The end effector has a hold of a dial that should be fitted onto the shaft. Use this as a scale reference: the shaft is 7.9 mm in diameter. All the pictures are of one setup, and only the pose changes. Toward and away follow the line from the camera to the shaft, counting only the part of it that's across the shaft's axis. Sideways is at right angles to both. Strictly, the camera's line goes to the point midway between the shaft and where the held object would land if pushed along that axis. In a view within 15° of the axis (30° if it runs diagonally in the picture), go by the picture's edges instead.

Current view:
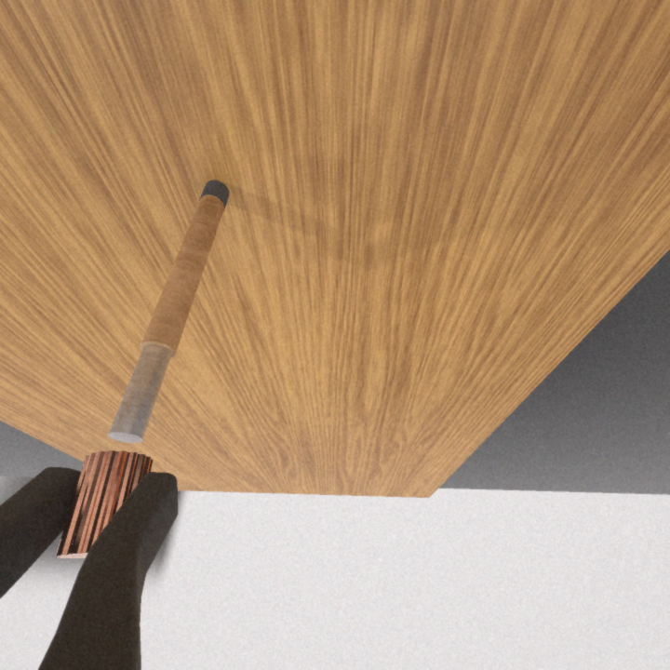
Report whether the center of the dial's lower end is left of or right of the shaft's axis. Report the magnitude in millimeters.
right, 1 mm

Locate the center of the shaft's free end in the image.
(125, 437)

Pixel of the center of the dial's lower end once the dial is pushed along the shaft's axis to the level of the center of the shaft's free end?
(126, 442)

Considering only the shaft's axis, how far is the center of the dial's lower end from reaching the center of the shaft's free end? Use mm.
4 mm

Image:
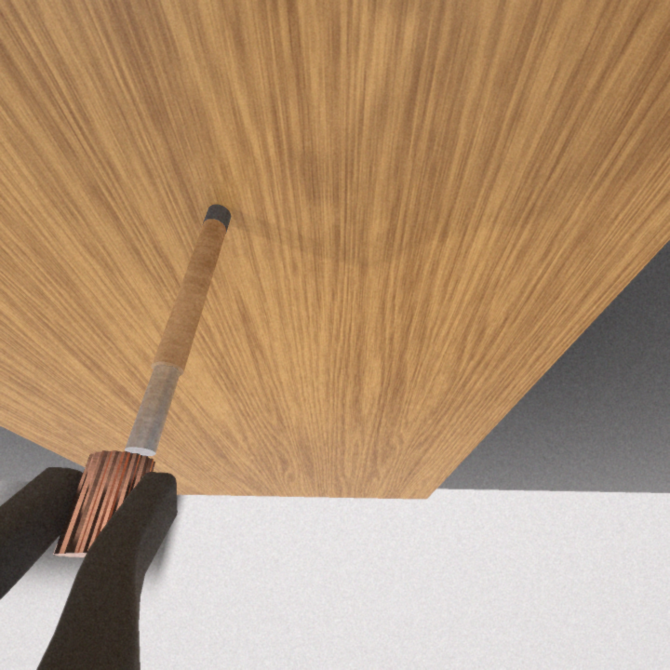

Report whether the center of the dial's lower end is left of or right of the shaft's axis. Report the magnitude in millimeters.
left, 3 mm

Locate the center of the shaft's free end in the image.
(140, 451)

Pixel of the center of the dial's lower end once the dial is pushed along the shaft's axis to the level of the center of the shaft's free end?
(129, 443)

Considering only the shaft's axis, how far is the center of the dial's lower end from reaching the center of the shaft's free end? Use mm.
4 mm
